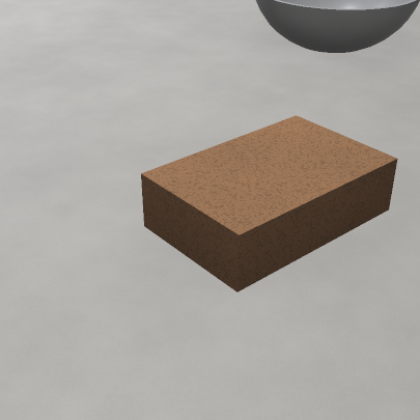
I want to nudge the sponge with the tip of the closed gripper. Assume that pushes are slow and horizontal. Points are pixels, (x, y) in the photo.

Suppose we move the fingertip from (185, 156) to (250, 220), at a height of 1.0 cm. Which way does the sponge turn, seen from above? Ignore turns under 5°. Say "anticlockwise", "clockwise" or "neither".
anticlockwise
